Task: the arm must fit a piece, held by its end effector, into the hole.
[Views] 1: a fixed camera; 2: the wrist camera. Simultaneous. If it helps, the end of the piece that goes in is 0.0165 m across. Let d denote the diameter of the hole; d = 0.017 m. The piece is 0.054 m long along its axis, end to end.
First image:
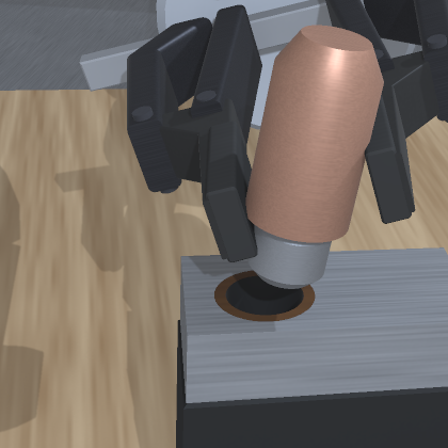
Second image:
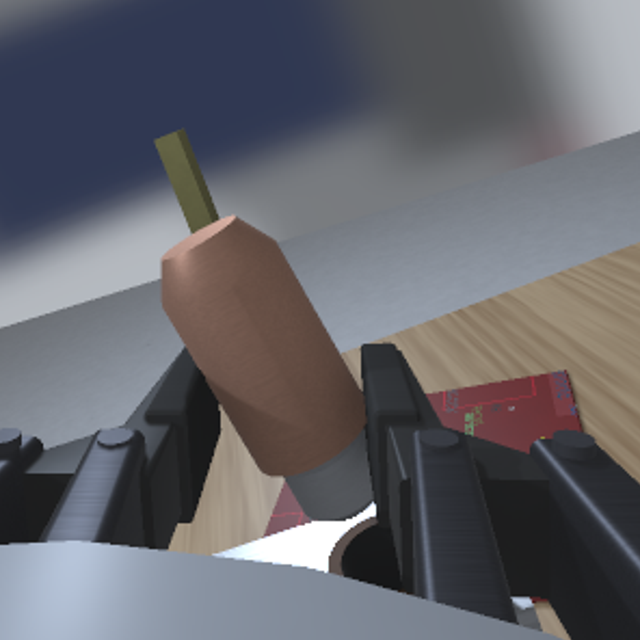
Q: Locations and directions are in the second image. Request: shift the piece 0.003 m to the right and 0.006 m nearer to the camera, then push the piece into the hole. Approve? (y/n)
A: No. Tilt the piece's rear end 8° to the right, pivoting on its lower end. Then make that move, and guide it straight in.
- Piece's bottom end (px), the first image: (283,274)
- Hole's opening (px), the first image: (264,294)
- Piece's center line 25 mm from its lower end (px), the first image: (307,169)
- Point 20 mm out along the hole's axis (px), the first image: (268,213)
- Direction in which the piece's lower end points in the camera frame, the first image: [-0.24, 0.91, 0.33]
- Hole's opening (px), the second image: (388,554)
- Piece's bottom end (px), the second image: (349,497)
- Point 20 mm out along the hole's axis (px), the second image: (349,452)
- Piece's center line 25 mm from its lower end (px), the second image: (281,380)
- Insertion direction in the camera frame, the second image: [0.36, 0.92, 0.15]
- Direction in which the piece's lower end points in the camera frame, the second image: [0.50, 0.86, 0.12]
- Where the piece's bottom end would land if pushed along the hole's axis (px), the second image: (365,537)
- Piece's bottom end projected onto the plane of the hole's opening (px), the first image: (282,308)
